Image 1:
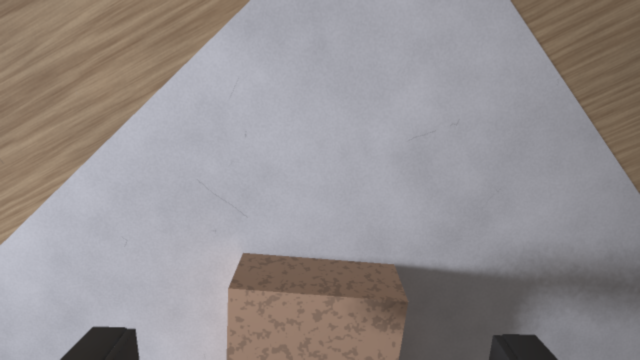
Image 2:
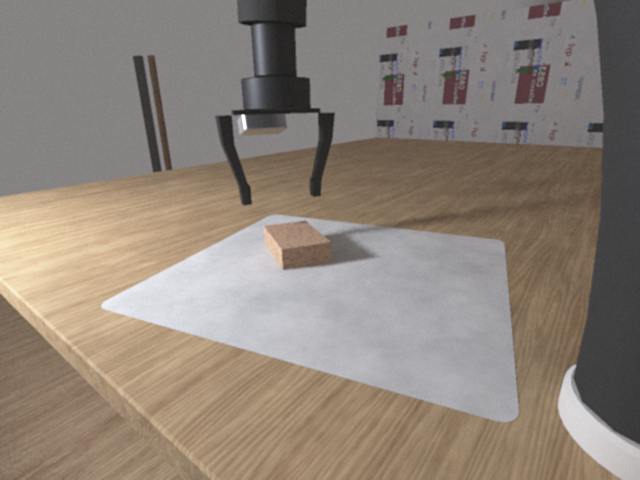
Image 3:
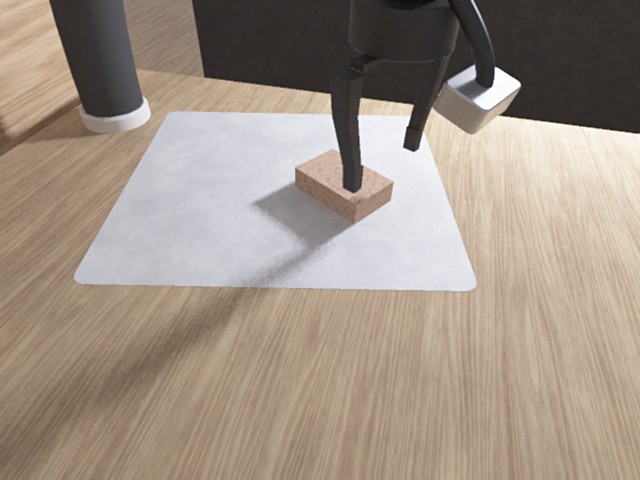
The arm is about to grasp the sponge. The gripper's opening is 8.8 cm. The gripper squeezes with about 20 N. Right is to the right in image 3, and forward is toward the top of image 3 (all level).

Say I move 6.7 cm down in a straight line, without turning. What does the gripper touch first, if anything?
The table
